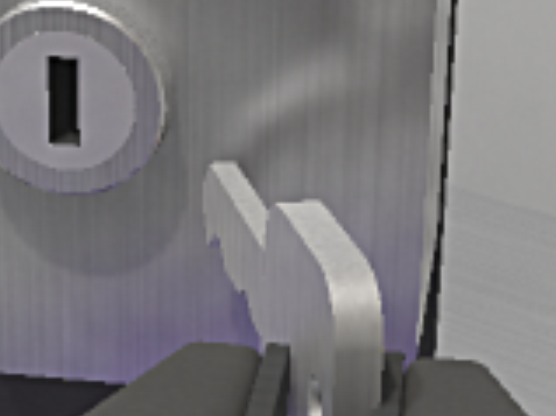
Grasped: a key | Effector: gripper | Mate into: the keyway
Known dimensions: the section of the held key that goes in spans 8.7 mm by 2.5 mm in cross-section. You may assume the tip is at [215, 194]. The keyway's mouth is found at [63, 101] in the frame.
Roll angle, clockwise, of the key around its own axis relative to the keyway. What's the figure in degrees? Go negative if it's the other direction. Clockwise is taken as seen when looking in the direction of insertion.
+1
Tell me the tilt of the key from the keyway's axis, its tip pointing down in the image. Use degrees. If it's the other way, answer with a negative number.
+1
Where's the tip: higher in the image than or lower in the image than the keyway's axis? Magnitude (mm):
9.2 mm lower
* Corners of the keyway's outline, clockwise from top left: [47, 55], [78, 57], [80, 146], [49, 144]
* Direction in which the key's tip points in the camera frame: [-0.30, -0.27, 0.92]
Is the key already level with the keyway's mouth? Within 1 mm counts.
Yes
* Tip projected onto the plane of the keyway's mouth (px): [216, 192]
